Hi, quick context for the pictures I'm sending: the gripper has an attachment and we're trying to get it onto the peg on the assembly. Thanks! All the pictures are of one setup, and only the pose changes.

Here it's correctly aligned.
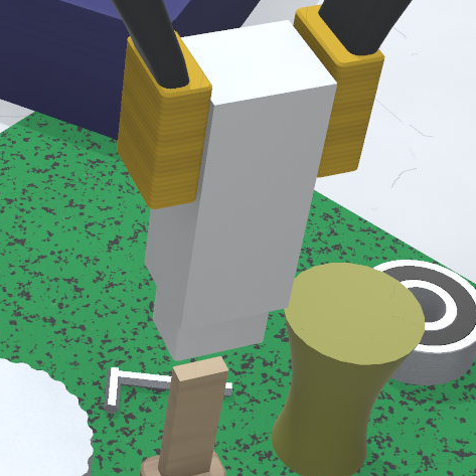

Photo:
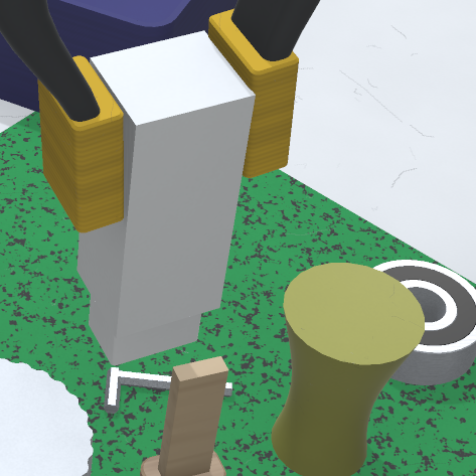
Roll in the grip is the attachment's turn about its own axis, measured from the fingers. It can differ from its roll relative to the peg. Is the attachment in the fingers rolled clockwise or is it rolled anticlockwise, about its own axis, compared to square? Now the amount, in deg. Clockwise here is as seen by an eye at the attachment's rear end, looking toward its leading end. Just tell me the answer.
0°

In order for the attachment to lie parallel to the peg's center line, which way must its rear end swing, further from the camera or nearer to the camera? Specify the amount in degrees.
Further, 2°

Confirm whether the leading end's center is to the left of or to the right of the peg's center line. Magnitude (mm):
Left, 13.0 mm

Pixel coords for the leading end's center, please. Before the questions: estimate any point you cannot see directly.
(142, 332)

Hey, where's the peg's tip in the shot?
(200, 368)

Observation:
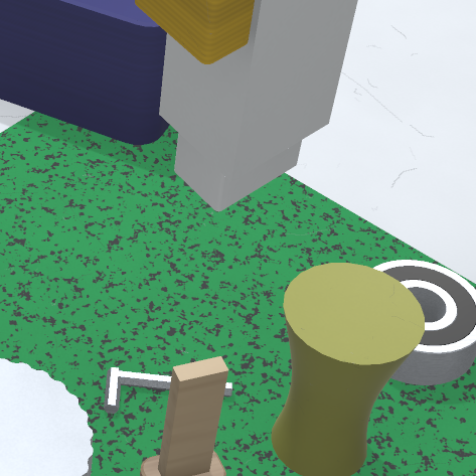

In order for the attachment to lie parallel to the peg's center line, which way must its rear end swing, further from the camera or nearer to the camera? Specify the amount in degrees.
Further, 9°

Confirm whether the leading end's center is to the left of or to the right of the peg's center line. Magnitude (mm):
Right, 0.1 mm

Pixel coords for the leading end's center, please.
(235, 167)

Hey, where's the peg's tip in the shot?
(200, 368)

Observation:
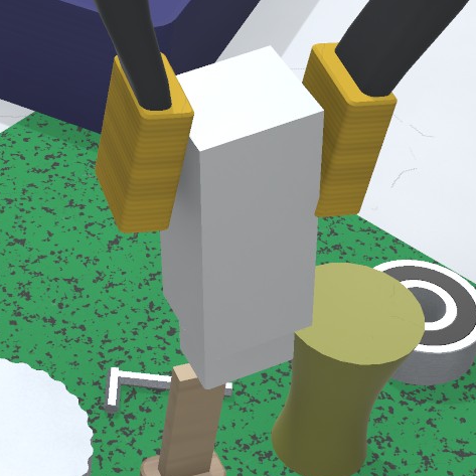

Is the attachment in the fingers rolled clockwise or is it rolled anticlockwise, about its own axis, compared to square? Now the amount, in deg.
Anticlockwise, 7°

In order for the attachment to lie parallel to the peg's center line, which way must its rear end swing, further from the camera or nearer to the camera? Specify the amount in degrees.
Further, 4°

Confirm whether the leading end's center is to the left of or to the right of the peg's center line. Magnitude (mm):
Right, 6.6 mm

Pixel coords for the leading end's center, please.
(236, 352)

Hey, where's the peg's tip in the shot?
(200, 368)

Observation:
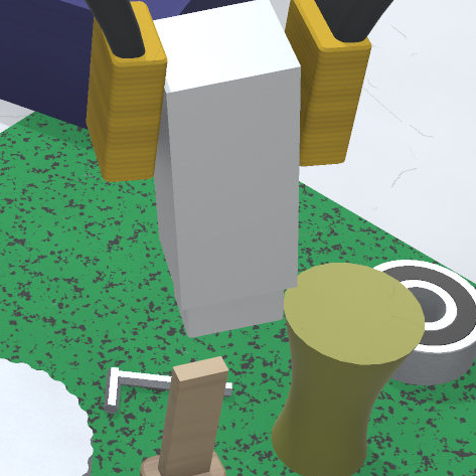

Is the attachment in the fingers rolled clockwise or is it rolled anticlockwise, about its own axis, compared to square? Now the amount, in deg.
0°

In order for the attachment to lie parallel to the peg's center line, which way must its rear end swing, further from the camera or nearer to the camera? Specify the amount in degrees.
Further, 5°

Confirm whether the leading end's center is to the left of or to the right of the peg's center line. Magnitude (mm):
Right, 3.3 mm

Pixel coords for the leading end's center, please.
(228, 306)

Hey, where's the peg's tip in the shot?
(200, 368)

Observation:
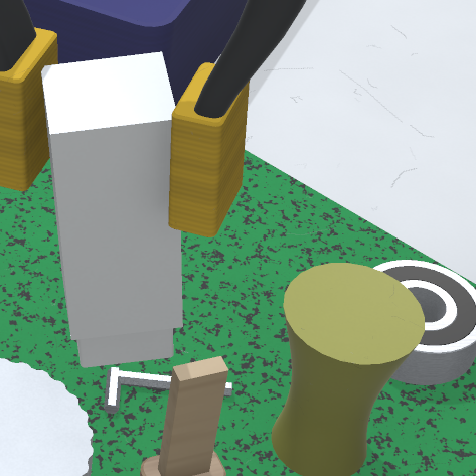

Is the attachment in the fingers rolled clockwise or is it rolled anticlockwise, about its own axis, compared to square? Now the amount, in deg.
Anticlockwise, 28°

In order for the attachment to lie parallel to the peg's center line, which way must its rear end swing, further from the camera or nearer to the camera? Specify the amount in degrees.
Further, 3°

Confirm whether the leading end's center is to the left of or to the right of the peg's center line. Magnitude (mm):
Left, 16.9 mm

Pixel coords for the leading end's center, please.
(123, 340)

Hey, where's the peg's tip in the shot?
(200, 368)

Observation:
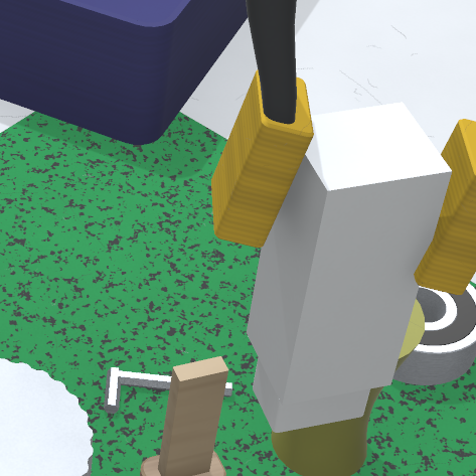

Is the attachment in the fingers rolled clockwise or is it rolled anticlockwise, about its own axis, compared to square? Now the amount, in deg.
Anticlockwise, 19°

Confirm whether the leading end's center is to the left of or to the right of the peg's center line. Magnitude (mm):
Right, 22.6 mm

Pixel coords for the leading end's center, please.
(307, 401)

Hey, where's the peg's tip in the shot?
(200, 368)

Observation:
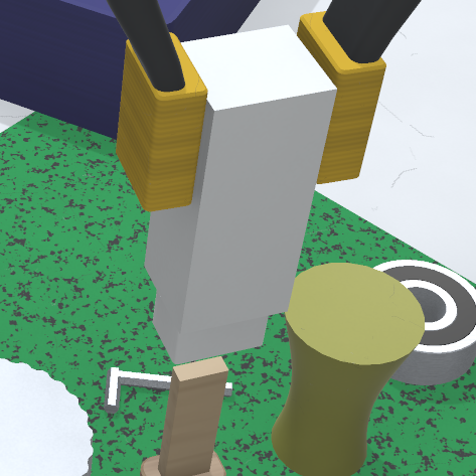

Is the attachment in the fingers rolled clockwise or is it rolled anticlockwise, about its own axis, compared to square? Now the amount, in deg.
Anticlockwise, 2°

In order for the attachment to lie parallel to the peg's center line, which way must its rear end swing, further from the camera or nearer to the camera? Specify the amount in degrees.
0°

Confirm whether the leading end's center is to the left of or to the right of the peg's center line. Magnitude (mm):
Right, 0.1 mm

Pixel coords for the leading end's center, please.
(207, 333)

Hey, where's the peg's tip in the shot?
(200, 368)
